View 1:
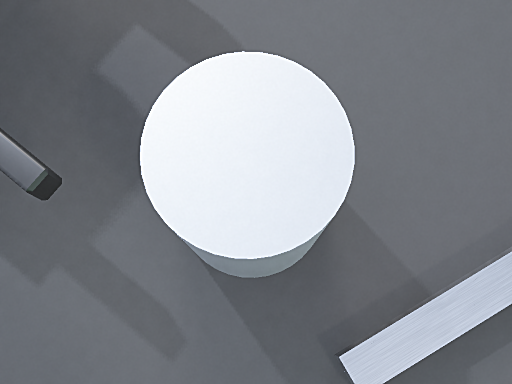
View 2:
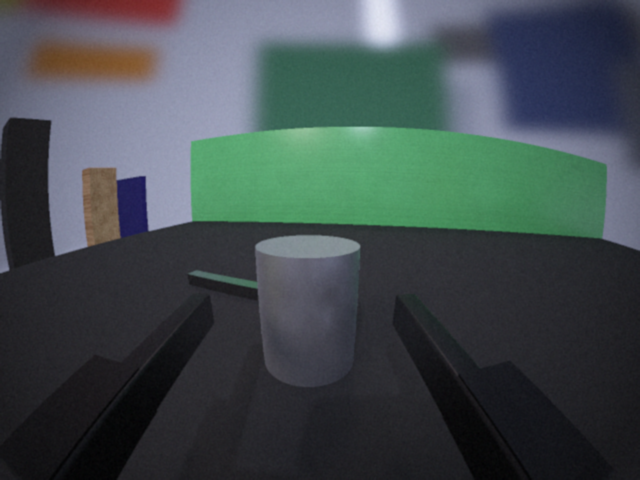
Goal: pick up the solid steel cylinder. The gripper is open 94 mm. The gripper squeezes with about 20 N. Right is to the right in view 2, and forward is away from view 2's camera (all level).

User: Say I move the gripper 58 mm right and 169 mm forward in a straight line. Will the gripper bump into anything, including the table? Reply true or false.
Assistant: true
